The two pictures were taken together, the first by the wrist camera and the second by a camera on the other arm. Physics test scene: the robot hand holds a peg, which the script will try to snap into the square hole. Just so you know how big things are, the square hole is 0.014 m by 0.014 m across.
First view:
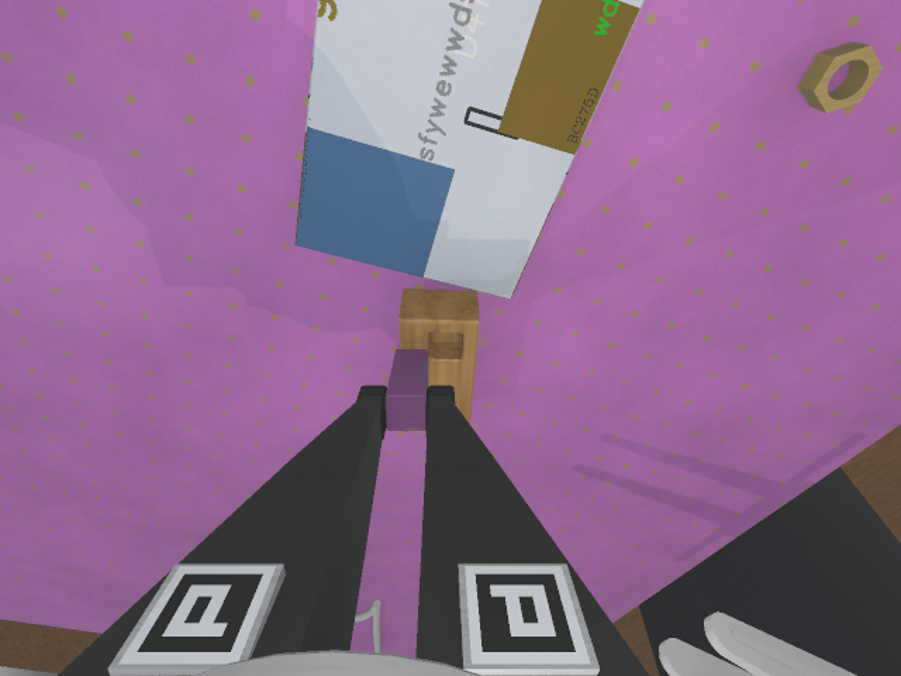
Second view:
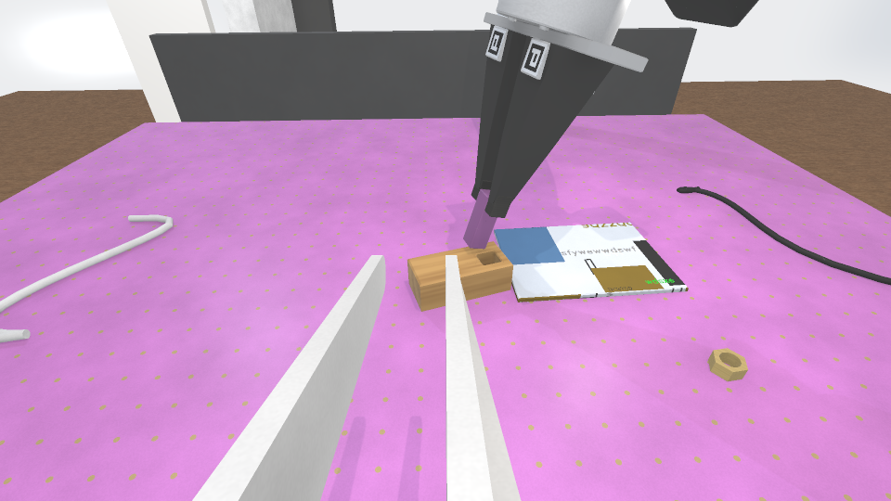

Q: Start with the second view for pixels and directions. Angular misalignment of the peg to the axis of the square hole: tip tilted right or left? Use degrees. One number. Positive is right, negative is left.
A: -16
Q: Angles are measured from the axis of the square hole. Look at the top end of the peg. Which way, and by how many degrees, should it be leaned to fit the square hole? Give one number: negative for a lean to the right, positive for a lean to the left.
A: +16°
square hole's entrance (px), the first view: (445,347)
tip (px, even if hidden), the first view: (412,363)
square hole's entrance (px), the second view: (488,257)
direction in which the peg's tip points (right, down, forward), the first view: [0.00, -0.36, 0.93]
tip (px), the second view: (474,243)
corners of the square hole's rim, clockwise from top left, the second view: (475,254), (493,250), (501,260), (483,265)
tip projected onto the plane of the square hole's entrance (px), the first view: (412,356)
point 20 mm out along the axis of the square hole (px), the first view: (445,380)
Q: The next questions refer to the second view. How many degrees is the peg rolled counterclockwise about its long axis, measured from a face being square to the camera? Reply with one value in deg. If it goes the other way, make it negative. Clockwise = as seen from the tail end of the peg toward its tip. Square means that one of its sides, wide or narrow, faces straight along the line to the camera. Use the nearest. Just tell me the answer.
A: 34
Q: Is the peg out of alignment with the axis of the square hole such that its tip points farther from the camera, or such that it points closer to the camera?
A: closer
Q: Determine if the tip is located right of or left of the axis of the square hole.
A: left
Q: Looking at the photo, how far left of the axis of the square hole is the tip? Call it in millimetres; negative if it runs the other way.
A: 10.9
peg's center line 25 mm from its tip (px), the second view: (485,213)
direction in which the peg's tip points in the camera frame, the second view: [-0.27, 0.83, 0.49]
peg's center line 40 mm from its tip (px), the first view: (405,414)
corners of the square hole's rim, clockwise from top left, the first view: (428,333), (463,334), (461,360), (428,359)
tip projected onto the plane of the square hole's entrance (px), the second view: (473,248)
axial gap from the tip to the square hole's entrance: 4.4 mm
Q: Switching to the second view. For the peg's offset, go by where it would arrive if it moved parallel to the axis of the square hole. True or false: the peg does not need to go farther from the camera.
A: True
